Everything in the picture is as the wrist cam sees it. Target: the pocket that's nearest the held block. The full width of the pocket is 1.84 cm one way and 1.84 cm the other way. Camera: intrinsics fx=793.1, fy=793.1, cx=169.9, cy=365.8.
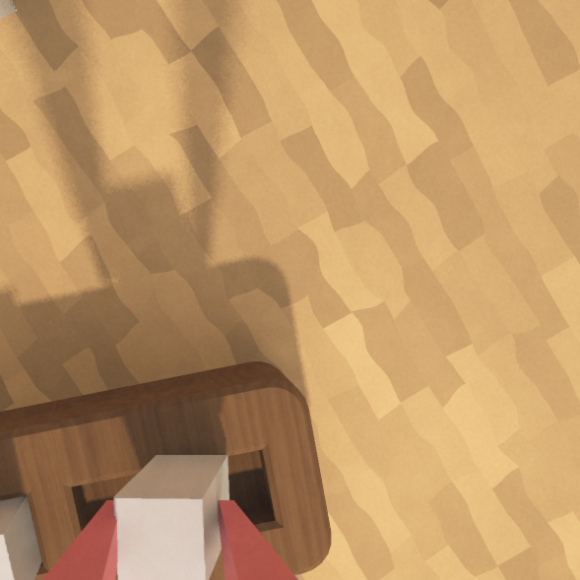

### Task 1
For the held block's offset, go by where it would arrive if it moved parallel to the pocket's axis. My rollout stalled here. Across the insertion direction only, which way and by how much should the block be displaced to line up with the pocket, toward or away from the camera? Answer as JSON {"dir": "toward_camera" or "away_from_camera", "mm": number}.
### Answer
{"dir": "away_from_camera", "mm": 3.3}

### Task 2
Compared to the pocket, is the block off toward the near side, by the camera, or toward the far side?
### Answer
Toward the near side, 3.3 mm.

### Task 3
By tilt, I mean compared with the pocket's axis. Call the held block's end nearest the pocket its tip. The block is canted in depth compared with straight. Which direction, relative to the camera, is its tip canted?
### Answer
Away from the camera

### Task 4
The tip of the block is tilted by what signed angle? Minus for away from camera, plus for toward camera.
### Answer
-4°

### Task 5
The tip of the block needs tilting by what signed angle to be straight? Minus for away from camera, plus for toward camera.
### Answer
+4°

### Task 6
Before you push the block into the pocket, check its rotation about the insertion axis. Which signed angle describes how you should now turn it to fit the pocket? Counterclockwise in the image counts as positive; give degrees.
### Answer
+9°

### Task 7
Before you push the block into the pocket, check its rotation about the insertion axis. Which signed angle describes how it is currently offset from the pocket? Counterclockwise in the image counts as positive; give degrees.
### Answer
-9°

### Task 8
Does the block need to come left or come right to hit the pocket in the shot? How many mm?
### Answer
Right, 9.4 mm

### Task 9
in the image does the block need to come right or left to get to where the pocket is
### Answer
right

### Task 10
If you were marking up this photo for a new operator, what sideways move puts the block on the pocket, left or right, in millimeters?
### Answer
Right, 9.4 mm

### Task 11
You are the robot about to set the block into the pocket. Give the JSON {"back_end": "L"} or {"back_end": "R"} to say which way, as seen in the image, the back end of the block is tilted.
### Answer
{"back_end": "L"}

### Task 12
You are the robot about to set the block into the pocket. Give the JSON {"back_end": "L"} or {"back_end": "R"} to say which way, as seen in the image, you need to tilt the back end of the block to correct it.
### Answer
{"back_end": "R"}

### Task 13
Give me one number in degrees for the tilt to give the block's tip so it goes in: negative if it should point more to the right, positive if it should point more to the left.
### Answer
+11°
